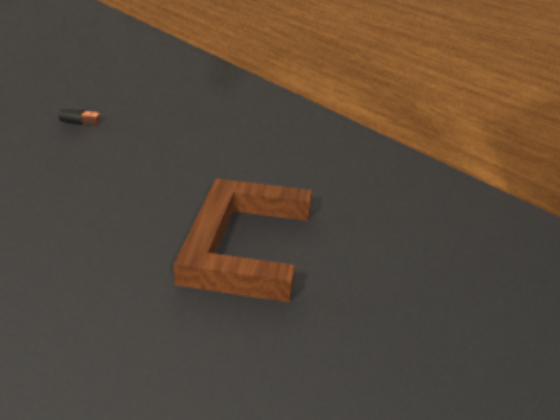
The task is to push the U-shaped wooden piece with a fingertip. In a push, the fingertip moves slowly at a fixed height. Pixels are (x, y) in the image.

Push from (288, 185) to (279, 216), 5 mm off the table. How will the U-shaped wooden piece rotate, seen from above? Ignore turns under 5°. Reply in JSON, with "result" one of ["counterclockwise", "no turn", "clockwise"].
{"result": "clockwise"}
